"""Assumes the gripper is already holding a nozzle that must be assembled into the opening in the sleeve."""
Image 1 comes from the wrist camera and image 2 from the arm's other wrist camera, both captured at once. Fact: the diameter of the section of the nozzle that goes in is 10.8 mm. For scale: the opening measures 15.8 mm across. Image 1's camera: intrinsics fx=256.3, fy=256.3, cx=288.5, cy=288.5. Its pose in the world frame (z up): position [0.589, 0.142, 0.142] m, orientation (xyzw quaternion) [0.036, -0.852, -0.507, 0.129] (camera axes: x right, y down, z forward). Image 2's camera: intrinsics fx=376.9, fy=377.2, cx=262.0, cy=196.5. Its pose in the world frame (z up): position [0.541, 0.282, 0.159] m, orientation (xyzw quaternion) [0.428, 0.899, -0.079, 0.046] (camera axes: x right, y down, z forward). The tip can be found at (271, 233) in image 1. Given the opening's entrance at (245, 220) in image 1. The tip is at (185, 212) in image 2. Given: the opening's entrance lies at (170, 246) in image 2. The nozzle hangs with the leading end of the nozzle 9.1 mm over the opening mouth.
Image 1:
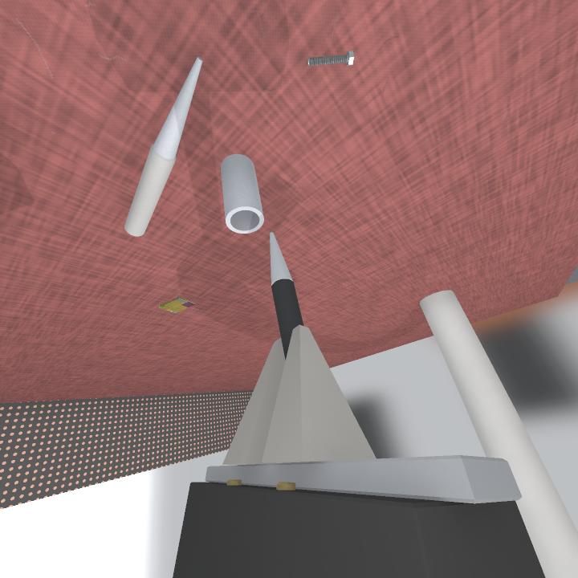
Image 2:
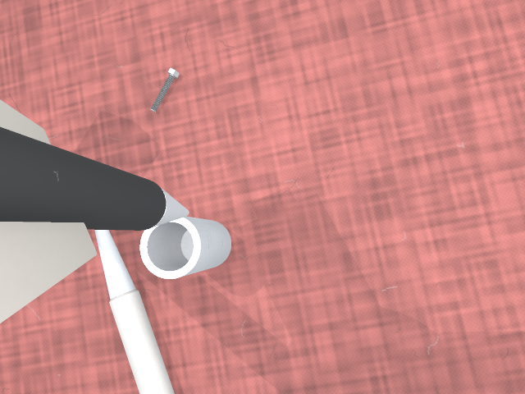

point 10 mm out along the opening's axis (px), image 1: (247, 235)
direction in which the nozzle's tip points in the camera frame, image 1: [-0.20, -0.89, 0.41]
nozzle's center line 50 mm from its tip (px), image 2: (94, 195)
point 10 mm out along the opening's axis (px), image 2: (156, 247)
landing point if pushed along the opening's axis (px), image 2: (195, 214)
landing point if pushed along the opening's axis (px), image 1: (269, 220)
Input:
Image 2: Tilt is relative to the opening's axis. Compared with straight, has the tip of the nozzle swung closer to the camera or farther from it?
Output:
farther
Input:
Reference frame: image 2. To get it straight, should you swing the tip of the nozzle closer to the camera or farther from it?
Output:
closer
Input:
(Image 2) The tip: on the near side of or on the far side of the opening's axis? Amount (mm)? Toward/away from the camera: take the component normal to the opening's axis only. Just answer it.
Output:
near side, 7.8 mm
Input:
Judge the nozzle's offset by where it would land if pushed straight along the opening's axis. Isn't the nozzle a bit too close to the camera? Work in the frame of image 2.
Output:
Yes
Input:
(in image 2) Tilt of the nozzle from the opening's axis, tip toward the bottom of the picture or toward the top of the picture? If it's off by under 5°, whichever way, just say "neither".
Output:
neither
